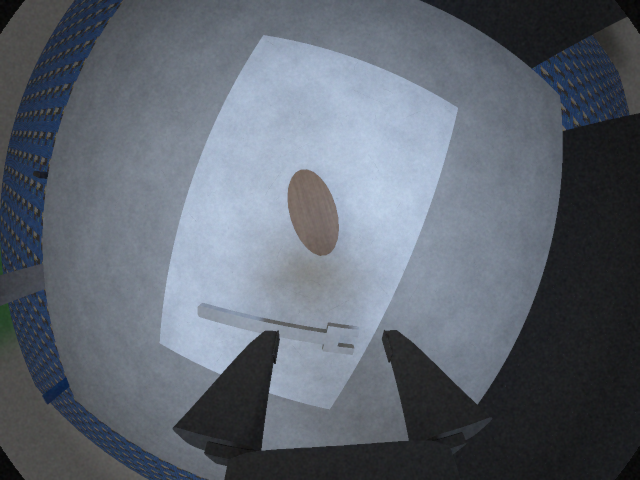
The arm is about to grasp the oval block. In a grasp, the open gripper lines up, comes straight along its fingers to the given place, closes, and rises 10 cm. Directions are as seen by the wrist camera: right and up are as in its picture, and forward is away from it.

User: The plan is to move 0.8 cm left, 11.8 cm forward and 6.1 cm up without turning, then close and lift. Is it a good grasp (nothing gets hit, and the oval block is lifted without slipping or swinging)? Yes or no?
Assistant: Yes

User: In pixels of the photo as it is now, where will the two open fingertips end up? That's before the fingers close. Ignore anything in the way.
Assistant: [290, 229] and [346, 230]
